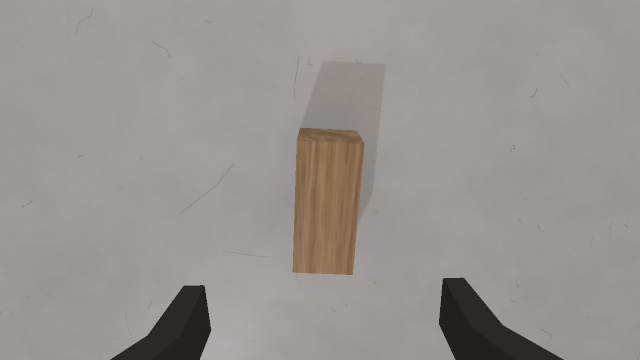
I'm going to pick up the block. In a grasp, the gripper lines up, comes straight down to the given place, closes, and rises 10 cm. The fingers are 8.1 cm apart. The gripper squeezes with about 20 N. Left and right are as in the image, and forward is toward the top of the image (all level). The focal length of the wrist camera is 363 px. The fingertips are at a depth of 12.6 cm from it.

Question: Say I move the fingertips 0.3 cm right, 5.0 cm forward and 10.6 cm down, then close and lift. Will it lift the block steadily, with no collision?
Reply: No.

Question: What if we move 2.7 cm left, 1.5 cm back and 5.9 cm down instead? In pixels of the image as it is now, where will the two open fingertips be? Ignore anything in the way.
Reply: (190, 259) and (347, 254)

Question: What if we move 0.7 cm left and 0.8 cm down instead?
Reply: (194, 294) and (413, 288)

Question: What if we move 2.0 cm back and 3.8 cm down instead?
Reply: (235, 292) and (409, 287)

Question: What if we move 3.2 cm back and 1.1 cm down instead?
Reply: (223, 358) and (423, 352)

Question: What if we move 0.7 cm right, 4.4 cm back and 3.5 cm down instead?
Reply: (253, 337) and (422, 333)

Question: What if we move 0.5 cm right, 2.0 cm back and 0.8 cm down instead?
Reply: (231, 340) and (441, 334)

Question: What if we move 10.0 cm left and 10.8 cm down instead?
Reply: (97, 197) and (226, 193)
